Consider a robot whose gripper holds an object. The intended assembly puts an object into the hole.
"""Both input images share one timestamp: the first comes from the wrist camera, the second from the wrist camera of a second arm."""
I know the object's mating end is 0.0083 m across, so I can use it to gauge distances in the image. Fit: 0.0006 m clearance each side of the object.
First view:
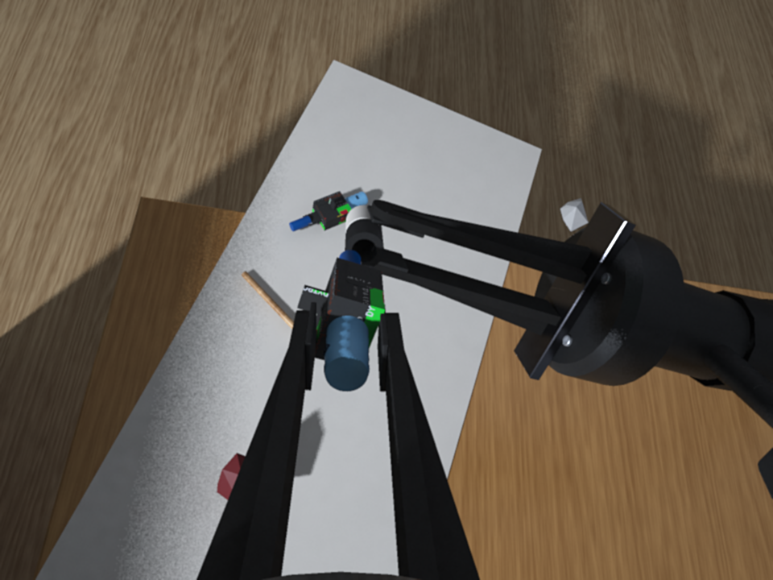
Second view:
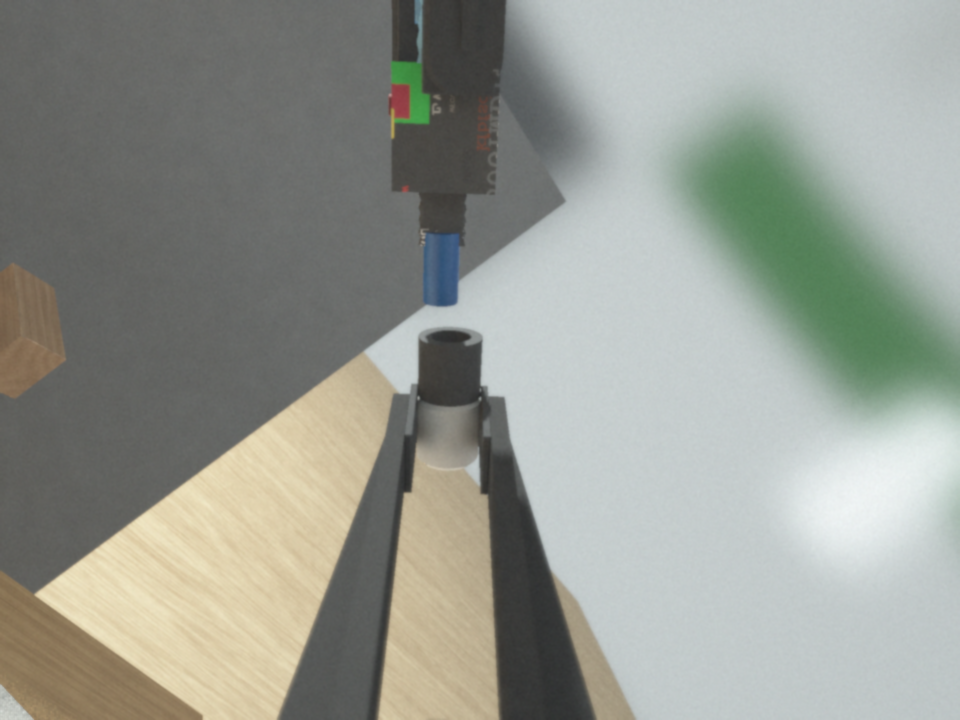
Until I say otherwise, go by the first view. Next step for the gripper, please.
Move the object 5.5 mm right and 0.7 mm to the near side. Then push it straight in.
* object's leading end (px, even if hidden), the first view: (349, 259)
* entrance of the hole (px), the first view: (364, 250)
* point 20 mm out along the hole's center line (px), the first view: (365, 273)
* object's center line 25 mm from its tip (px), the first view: (348, 291)
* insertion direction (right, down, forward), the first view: [-0.04, -0.46, 0.88]
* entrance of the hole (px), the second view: (450, 336)
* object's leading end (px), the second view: (440, 302)
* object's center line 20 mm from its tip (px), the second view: (442, 216)
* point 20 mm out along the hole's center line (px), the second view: (453, 250)
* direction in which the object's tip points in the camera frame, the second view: [-0.04, 0.94, 0.33]
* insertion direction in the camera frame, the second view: [-0.04, 0.94, 0.33]
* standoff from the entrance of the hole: 6.6 mm
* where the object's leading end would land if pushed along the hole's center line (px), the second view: (439, 329)
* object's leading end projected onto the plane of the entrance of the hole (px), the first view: (349, 252)
